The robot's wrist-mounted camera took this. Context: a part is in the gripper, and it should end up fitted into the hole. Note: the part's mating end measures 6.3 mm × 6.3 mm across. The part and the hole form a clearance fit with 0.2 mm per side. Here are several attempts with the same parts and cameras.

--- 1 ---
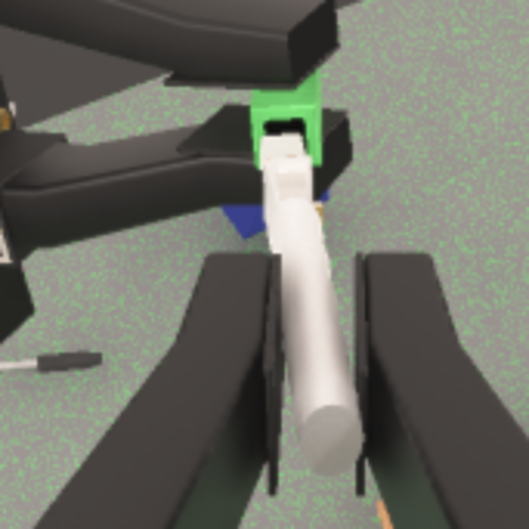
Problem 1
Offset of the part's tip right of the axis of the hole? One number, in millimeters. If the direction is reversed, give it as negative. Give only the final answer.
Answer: -0.5
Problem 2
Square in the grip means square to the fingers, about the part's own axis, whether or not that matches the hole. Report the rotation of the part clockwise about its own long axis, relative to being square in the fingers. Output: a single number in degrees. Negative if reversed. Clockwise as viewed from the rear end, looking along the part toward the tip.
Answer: 0
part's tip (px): [281, 153]

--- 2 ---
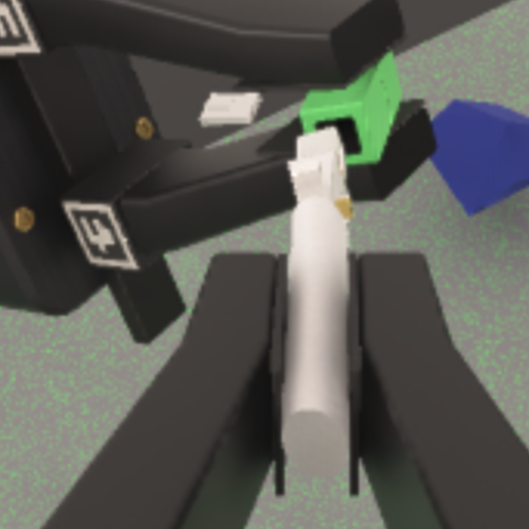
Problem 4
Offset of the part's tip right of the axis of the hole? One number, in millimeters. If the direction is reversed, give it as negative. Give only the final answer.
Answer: -1.7
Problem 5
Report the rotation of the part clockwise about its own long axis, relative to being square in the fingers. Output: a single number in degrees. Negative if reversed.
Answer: -16
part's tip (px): [321, 148]

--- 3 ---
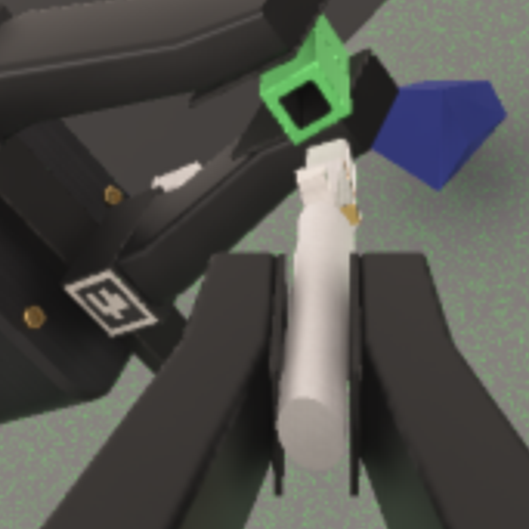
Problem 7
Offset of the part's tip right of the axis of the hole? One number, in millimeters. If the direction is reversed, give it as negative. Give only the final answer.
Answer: 3.9
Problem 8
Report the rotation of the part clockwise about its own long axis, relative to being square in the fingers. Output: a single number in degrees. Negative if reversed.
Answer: -17
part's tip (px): [331, 160]

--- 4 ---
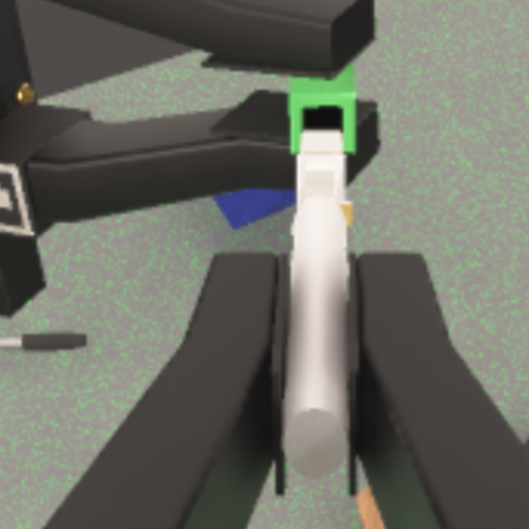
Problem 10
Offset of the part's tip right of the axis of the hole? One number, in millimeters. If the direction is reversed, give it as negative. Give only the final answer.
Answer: 0.0
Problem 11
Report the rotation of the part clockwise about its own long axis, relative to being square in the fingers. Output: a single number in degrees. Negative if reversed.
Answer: 0
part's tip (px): [321, 148]
